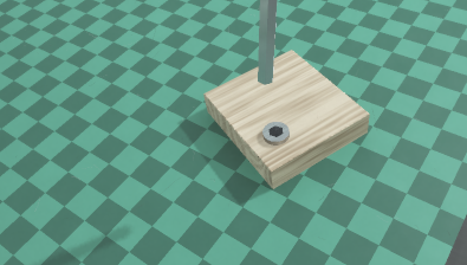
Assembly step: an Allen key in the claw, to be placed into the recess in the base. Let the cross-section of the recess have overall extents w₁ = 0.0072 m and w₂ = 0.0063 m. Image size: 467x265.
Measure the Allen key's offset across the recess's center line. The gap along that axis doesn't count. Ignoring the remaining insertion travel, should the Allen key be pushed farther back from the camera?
Yes.
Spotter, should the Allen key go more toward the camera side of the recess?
No
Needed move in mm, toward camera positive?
-8 mm
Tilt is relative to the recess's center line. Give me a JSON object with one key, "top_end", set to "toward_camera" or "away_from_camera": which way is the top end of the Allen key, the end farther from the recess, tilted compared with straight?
{"top_end": "away_from_camera"}
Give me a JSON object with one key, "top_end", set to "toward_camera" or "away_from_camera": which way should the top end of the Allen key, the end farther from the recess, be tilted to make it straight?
{"top_end": "toward_camera"}
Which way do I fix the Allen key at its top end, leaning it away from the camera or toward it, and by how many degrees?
Toward the camera, 2°
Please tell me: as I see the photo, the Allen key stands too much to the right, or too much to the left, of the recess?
Too much to the left
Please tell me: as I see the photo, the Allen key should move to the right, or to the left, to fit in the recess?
To the right
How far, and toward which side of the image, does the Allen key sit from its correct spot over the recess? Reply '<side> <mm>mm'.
left 2mm
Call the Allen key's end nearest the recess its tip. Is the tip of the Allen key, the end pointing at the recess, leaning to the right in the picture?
No
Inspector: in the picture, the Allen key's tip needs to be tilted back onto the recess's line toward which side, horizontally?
Right
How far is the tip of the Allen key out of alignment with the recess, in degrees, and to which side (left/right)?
6 degrees, left
